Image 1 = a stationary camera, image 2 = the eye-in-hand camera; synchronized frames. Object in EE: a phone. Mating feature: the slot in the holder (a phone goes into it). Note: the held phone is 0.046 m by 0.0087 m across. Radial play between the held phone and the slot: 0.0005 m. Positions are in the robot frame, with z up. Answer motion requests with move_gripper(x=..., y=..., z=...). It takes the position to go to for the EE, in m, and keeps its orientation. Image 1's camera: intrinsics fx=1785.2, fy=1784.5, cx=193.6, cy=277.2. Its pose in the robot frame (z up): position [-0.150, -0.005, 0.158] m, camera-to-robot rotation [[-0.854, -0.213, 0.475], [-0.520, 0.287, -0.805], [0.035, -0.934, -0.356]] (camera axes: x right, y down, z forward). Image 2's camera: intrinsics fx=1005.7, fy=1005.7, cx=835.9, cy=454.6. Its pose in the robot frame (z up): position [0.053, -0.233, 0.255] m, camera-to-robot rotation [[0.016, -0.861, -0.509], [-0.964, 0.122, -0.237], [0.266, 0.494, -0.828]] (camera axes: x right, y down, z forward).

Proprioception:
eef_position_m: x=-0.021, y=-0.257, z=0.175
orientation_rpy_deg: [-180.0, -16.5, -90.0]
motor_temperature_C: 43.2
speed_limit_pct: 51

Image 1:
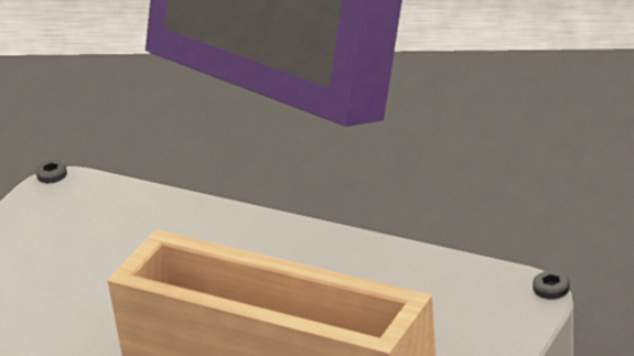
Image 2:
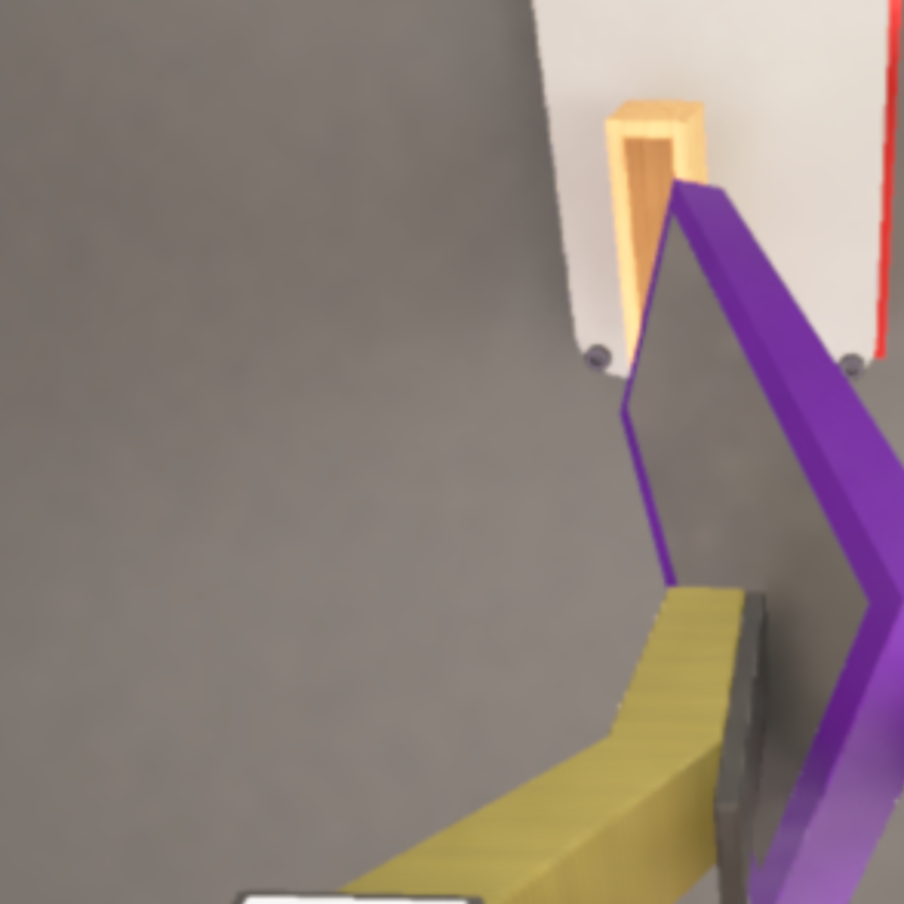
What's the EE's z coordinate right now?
0.175 m

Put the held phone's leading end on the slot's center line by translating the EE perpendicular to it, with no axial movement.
move_gripper(x=-0.023, y=-0.248, z=0.172)

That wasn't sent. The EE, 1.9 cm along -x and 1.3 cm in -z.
move_gripper(x=-0.040, y=-0.257, z=0.162)
